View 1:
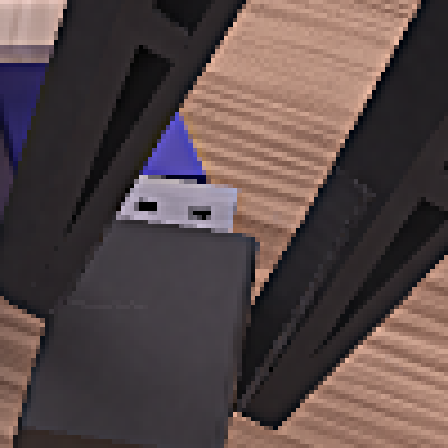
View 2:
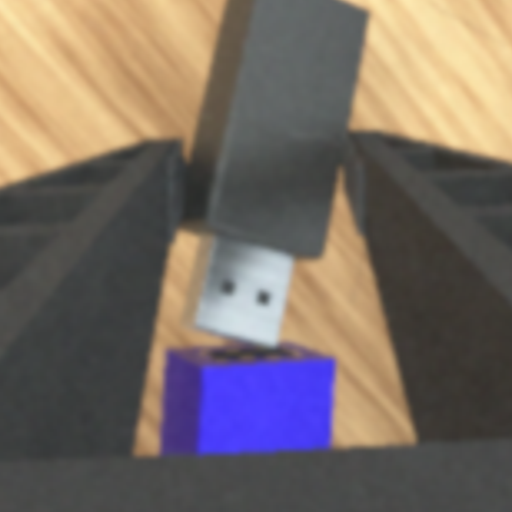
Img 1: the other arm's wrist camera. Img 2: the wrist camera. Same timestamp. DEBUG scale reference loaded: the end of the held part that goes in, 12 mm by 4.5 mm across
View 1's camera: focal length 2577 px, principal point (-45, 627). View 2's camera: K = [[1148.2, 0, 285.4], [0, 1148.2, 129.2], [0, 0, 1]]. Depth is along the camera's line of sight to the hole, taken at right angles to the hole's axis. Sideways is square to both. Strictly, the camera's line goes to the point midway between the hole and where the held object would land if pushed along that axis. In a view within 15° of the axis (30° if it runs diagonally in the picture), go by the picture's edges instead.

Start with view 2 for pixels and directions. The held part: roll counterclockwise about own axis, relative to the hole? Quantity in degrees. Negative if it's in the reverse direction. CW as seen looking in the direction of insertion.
-1
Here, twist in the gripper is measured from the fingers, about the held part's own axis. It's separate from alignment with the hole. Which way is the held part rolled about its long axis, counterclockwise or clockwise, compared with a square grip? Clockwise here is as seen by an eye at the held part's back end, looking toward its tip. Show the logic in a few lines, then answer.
Across its tip, its midline runs from (186, 326) to (267, 347)
Square in the fingers, that would run from (181, 327) to (274, 347)
So it's rolled about 31° counterclockwise
Final answer: counterclockwise
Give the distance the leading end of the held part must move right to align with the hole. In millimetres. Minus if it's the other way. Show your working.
Tip at (227, 337), hole at (250, 353)
Gap along the axis ≈ 3.4 mm
Pushed straight in, it lands at (226, 364)
Its miss has a component of 23.6 px left
Scale that way ≈ 7.76 px/mm
Offset = 23.6 / 7.76 = 3.0 mm
Final answer: 3.0
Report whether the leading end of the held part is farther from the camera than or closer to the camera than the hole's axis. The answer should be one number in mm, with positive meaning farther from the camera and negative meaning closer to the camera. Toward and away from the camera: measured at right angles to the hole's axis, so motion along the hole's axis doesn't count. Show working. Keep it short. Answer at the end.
View 2: tip at (227, 337), hole at (250, 353)
View 1: tip at (177, 197), hole at (107, 230)
Let g be the gap along the axis, d the offset away from view 2's camera, and s the offset to the right in view 2
s ≈ -3.0 mm
In view 2 it looks 1.8 mm out along the axis: 0.98 g + 0.2 d = 1.8
In view 1 it looks 7.7 mm across the axis (right is positive): -0.76 d - 0.65 s = 7.7
Solving: g = 3.4 mm, d = -7.6 mm
Final answer: -7.6
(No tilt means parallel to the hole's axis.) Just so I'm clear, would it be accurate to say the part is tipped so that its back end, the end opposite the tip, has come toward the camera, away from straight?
No
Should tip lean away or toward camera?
away
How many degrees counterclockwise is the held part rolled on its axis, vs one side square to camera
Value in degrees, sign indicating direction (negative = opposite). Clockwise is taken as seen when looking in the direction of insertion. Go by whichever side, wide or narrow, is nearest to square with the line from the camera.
28
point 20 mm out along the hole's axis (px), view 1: (136, 317)
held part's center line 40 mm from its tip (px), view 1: (123, 438)
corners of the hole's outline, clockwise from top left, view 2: (200, 352), (281, 347), (299, 354), (217, 360)
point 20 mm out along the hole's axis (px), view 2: (259, 202)
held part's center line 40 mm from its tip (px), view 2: (290, 43)
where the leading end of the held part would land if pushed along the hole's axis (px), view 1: (172, 184)
